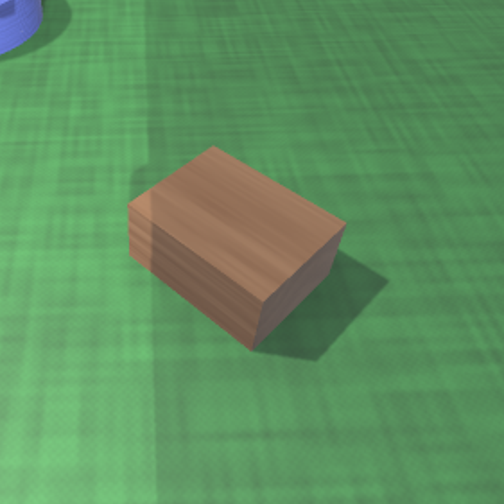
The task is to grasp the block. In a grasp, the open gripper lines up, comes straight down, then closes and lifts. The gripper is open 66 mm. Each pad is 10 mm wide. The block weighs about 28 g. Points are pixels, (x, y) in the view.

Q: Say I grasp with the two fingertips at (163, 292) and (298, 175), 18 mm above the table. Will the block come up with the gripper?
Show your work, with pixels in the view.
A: Way in: clear.
The fingers overlap it by 6 mm from their tips.
Width at the pads: 39 mm
Once gripped, the pads press on it head-on.
Weight: about 28 g
Center of mass: (230, 240), 1 mm horizontally from the middle of where it's gripped
The pads can hold that.
Answer: Yes
